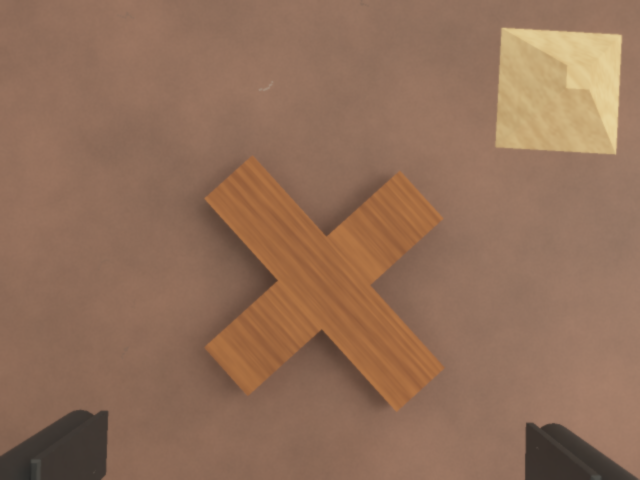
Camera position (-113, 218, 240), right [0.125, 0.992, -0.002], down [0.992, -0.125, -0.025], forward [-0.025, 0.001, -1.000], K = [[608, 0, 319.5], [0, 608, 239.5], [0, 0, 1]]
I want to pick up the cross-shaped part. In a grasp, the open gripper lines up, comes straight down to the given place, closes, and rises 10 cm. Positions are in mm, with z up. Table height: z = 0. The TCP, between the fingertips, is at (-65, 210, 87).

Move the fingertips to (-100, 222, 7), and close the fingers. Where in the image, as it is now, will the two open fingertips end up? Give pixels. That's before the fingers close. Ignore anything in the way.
(200, 283) and (473, 291)

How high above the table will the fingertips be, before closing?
7 mm

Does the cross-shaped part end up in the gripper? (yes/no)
yes

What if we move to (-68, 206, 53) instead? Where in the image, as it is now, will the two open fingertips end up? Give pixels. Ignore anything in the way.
(130, 400) and (471, 409)

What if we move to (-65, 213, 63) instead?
(145, 415) and (505, 426)

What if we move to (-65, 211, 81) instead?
(118, 436) and (521, 447)
